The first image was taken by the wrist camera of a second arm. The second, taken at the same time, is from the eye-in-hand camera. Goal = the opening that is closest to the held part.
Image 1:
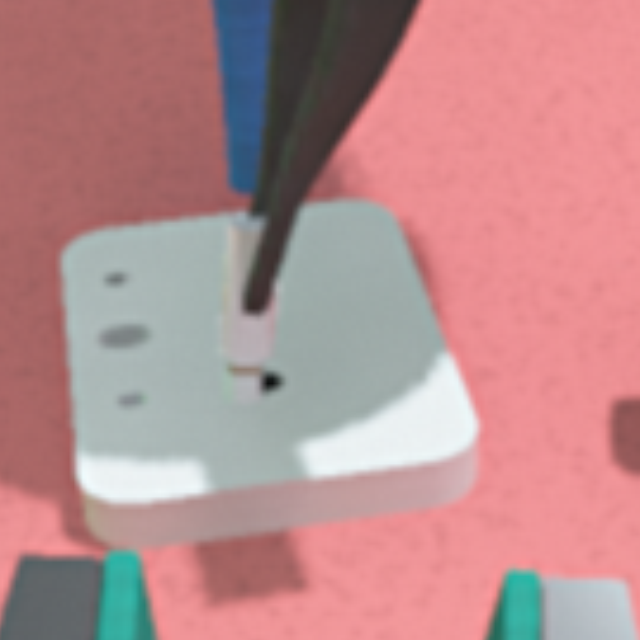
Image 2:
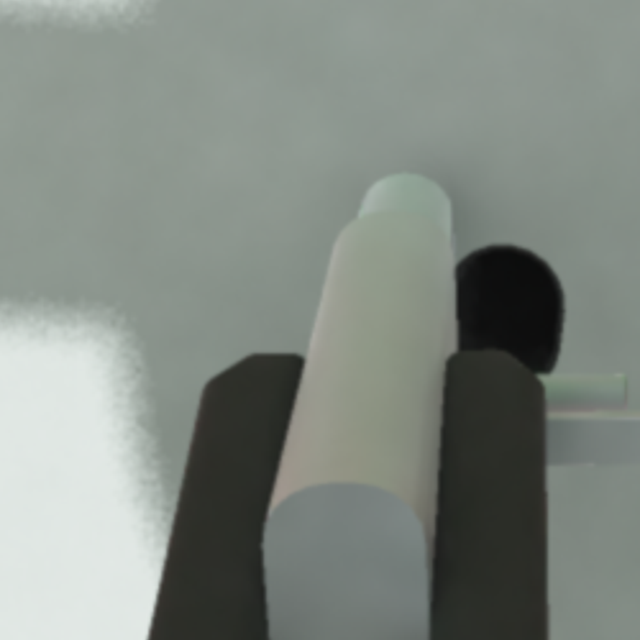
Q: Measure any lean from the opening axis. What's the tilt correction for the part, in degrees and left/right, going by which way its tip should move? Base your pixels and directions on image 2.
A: 9° right
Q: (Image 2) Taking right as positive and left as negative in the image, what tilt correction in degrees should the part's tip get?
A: 9°
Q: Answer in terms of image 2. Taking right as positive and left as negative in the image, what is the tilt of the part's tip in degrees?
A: -9°
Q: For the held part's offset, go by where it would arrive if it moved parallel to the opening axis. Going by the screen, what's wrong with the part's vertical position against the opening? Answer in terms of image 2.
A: It's high
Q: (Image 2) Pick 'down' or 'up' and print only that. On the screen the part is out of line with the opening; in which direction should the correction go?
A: down
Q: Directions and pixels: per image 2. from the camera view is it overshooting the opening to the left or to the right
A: to the left
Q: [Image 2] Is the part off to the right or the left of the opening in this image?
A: The left
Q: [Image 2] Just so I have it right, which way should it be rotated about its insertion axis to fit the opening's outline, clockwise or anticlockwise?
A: Clockwise
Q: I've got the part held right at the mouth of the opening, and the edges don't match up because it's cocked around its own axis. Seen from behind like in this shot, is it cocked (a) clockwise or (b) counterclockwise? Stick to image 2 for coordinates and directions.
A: b
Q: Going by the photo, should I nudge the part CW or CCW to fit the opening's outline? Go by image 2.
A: Nudge it 7° CW.
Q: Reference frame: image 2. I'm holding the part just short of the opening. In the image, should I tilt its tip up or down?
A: Down
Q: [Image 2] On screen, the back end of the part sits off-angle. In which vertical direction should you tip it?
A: Up
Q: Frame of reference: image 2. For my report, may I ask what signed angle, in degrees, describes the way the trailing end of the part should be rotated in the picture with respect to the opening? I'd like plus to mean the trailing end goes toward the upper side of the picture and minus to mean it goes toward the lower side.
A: +11°
